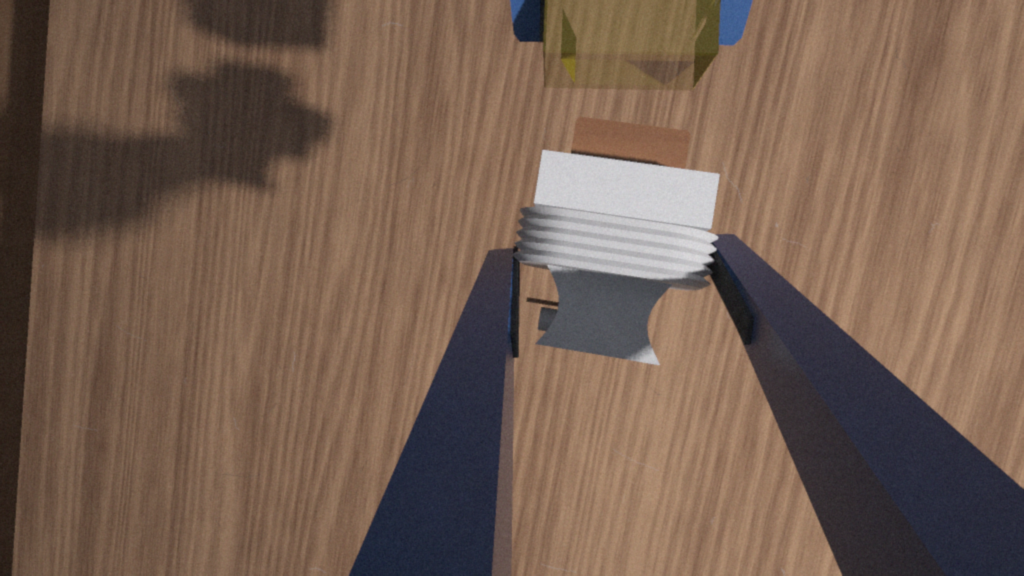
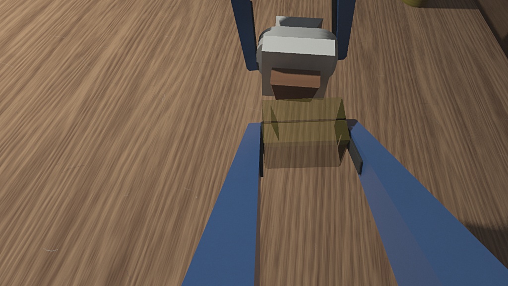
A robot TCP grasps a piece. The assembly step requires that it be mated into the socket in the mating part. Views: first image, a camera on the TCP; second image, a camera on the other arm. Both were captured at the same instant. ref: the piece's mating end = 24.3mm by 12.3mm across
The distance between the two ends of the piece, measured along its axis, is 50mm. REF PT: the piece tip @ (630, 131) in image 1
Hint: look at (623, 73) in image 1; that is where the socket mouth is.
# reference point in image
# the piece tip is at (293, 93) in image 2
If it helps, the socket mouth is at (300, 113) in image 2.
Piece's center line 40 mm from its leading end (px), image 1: (602, 308)
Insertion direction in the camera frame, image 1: [0.04, -1.00, 0.01]
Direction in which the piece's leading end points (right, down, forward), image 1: [0.16, -0.99, 0.02]
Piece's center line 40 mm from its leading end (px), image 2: (297, 38)
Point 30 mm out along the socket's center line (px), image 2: (295, 67)
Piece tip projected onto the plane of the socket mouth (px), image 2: (295, 114)
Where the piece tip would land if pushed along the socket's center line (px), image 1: (633, 74)
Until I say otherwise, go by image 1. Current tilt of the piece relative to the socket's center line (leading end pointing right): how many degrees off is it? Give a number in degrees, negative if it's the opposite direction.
7
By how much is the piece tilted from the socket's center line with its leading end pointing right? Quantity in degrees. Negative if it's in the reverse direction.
7
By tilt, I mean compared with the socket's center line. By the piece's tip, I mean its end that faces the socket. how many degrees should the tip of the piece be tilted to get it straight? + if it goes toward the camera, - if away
+2°
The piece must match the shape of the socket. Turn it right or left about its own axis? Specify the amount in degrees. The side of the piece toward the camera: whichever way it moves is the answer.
Right, 2 degrees
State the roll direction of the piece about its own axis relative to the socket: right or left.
Left
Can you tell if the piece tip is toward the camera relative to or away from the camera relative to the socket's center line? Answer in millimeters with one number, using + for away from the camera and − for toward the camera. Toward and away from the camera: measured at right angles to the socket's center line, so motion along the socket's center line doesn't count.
0.9
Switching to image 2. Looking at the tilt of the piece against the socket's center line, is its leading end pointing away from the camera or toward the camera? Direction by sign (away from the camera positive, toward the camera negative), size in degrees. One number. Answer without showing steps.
0
